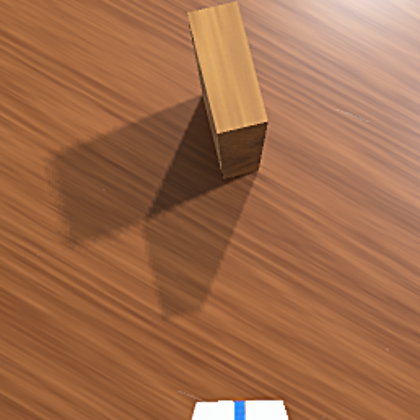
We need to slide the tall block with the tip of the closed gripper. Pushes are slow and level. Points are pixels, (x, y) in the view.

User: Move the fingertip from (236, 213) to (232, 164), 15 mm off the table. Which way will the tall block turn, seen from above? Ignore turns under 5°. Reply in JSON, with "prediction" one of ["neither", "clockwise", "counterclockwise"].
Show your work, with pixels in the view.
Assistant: In the view, it goes mostly up.
The center of mass is at (229, 105). Projected to the push's height, it's at (230, 124).
The push's line passes through the center of mass.
Pushing up, through the center of mass, slides it with almost no turn.
Answer: {"prediction": "neither"}
